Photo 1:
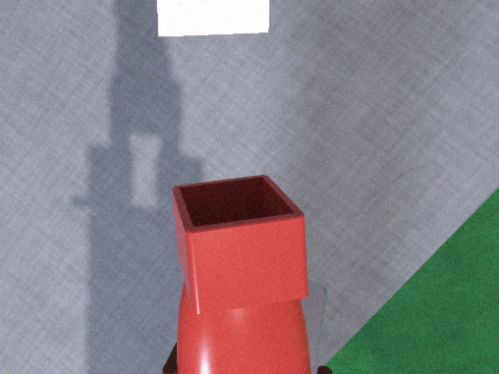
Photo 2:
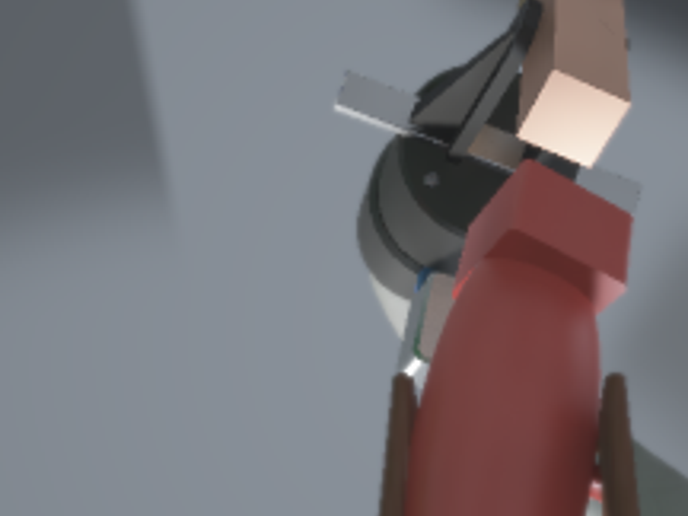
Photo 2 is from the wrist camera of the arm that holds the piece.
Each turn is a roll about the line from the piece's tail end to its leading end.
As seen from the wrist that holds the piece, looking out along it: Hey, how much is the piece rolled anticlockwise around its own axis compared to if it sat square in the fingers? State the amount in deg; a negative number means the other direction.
-29
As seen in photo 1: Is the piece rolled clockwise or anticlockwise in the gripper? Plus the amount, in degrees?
Anticlockwise, 29 deg
